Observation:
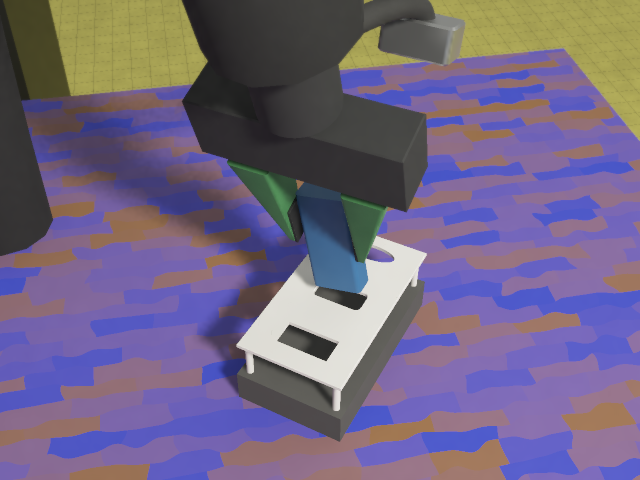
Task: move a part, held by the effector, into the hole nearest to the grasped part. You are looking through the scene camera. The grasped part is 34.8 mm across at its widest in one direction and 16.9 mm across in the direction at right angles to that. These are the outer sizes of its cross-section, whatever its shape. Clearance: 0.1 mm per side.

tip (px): (341, 281)
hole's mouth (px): (340, 294)
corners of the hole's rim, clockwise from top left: (323, 277), (368, 294), (358, 310), (312, 293)
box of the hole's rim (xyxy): [312, 277, 368, 310]
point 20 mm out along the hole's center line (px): (341, 273)
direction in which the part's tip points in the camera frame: [0.16, 0.79, 0.59]
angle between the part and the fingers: 22 degrees
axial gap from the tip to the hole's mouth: 13.2 mm
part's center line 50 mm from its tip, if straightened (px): (343, 226)
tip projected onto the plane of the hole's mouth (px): (341, 295)

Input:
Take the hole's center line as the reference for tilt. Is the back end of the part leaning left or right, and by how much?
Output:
Left, 10°

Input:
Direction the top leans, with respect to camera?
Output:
Away from the camera.

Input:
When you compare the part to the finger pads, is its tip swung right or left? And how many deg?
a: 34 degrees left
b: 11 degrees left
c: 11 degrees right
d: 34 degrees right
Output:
c

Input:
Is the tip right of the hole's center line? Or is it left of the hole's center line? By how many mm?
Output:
right, 0.5 mm

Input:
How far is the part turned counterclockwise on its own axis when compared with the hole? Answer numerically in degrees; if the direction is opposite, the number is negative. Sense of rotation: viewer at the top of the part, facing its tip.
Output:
+3

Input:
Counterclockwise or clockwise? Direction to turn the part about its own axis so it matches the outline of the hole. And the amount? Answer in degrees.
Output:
clockwise, 3 degrees
